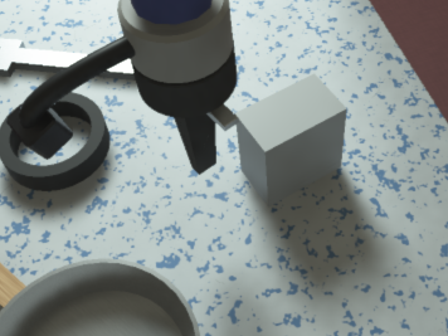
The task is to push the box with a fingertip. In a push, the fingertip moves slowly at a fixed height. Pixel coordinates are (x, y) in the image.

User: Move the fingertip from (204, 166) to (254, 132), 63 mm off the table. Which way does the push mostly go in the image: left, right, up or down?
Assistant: right

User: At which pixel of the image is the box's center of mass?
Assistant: (291, 141)

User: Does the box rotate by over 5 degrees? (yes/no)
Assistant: yes
